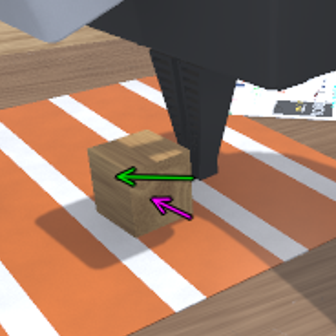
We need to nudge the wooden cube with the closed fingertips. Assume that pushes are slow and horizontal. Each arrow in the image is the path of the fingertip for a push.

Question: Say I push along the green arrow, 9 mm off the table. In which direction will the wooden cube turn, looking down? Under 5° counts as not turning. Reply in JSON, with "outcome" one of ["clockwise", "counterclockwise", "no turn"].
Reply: {"outcome": "counterclockwise"}

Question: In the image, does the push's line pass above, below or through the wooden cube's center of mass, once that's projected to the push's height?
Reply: Above it

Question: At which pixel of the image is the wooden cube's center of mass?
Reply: [141, 181]

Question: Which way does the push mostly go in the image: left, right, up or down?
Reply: left

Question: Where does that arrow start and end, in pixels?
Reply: From [192, 178] to [118, 176]
